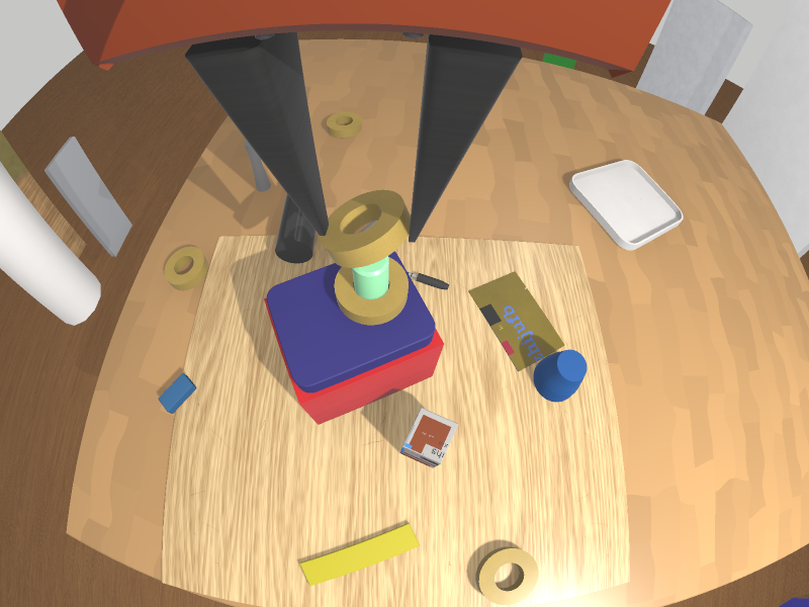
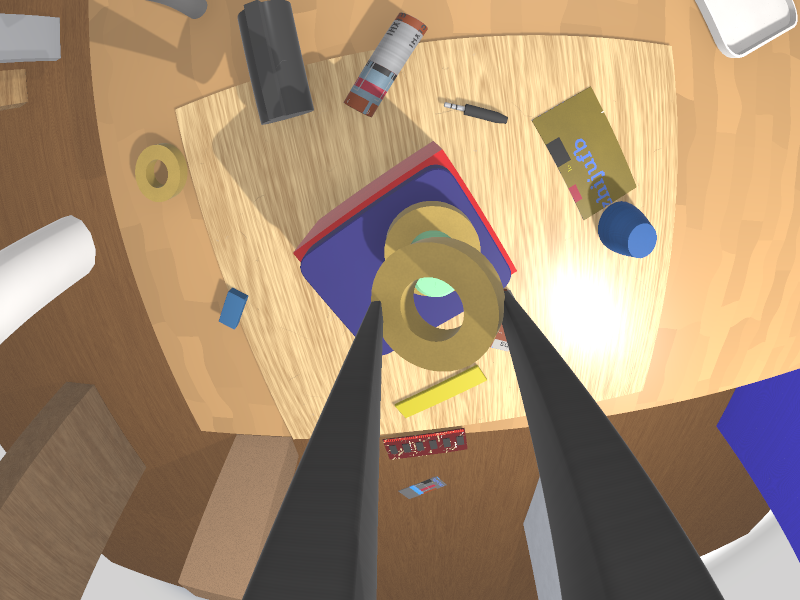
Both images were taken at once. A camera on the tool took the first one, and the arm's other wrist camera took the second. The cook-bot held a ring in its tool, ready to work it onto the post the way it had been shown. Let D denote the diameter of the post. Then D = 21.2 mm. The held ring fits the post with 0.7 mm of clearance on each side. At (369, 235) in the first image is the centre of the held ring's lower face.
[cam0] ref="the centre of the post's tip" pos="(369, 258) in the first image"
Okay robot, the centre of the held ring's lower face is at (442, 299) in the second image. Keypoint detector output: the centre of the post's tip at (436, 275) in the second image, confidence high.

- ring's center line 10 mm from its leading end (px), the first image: (361, 220)
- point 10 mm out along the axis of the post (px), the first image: (369, 248)
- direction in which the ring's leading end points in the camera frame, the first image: [0.35, 0.61, 0.71]
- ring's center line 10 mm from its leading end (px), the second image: (432, 309)
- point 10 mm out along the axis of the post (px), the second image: (438, 286)
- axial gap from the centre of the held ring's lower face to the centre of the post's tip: 21.0 mm
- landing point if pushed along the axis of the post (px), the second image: (438, 275)
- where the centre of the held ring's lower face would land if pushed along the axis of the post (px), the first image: (371, 259)
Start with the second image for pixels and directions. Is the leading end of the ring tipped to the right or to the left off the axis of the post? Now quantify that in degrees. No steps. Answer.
22.4° right
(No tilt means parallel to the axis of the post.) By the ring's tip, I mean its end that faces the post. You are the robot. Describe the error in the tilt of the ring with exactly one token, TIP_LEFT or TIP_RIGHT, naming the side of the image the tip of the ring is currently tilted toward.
TIP_RIGHT
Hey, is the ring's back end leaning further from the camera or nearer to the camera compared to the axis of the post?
nearer
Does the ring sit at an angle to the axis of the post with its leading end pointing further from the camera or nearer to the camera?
further
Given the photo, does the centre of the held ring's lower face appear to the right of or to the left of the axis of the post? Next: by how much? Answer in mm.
0.6 mm right
